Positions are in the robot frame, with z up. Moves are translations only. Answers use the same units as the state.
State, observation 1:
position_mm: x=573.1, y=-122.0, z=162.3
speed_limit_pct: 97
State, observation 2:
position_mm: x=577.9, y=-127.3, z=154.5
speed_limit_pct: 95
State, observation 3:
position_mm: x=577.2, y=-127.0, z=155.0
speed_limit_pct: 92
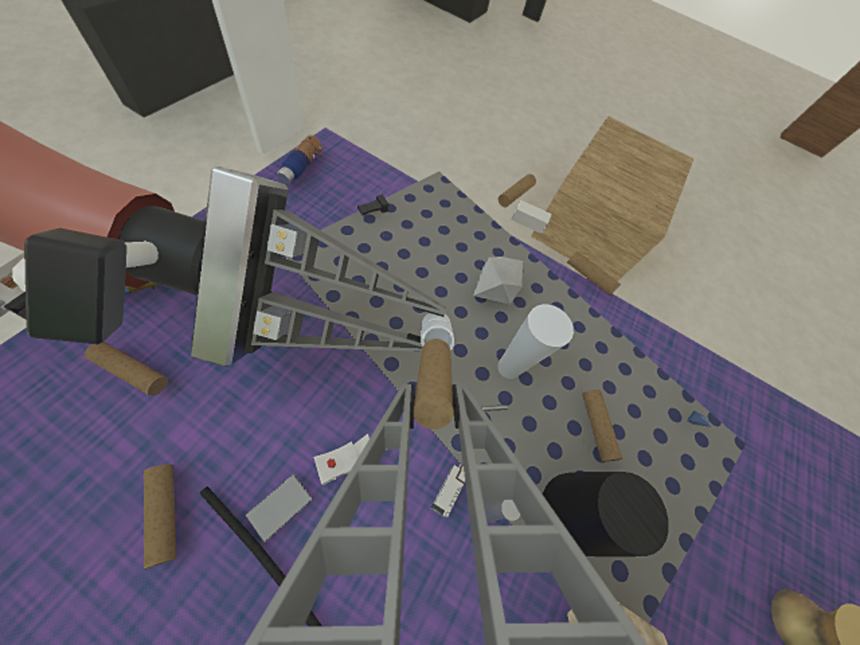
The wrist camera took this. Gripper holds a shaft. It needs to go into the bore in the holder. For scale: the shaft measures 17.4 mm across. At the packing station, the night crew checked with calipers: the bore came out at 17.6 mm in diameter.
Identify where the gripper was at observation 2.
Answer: x=577.9, y=-127.3, z=154.5
